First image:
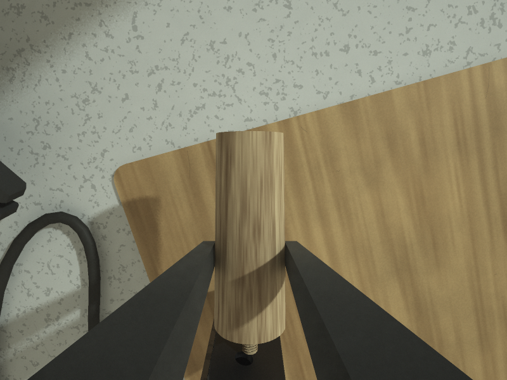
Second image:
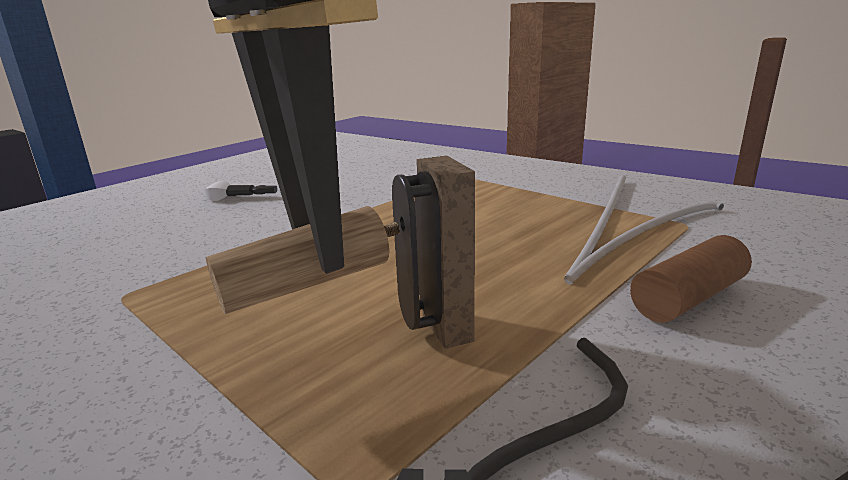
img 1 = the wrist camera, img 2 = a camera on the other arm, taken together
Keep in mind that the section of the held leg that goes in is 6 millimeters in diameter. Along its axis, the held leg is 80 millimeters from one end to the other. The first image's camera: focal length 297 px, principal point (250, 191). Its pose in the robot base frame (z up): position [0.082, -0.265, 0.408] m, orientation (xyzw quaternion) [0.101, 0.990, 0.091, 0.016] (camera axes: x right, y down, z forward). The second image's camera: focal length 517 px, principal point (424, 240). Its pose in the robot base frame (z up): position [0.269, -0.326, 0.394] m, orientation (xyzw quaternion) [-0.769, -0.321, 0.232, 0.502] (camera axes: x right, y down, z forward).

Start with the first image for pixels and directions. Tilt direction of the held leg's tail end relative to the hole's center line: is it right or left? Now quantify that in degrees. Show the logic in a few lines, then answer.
Tip at (250, 349)
50 mm back along its center line: (250, 220)
If it were straight, that would be at (279, 225)
The difference has a component of 30.2 px left
At about 2.85 px/mm, that's 30.2 / 2.85 = 10.6 mm
Its tail end leans asin(10.6 / 50) = 12° that way, so its tip points right
Answer: Left, 12 deg

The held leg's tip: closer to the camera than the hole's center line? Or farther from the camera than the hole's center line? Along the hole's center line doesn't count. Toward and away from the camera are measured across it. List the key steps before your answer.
The first image: tip at (250, 349), hole at (244, 358)
The second image: tip at (396, 227), hole at (402, 224)
Let g be the gap along the axis, d the offset away from the first image's camera, and s the offset to the right in the first image
s ≈ 1.4 mm
In the first image it looks 3.2 mm out along the axis: 0.77 g + 0.63 d = 3.2
In the second image it looks 1.3 mm across the axis (down is positive): 0.87 d - 0.5 s = 1.3
Solving: g = 2.3 mm, d = 2.3 mm
Answer: Farther

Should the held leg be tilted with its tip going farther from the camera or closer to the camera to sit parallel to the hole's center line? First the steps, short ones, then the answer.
If it were straight, the held leg would be seen about 52° from end-on
It's seen about 55° from end-on
Its tail end leans 55 - 52 = 3° farther from the camera, so its tip points closer to the camera
Answer: Farther

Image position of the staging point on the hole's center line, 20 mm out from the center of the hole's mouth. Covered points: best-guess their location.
(255, 310)

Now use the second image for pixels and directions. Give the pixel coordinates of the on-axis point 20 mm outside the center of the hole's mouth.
(359, 231)

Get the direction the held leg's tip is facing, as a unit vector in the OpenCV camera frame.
[0.85, -0.29, 0.45]

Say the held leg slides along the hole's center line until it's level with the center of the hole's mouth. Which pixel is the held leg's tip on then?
(401, 227)

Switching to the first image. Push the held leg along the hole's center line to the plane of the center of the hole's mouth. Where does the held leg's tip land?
(248, 355)

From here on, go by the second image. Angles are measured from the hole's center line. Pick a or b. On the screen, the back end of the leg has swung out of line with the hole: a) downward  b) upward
a
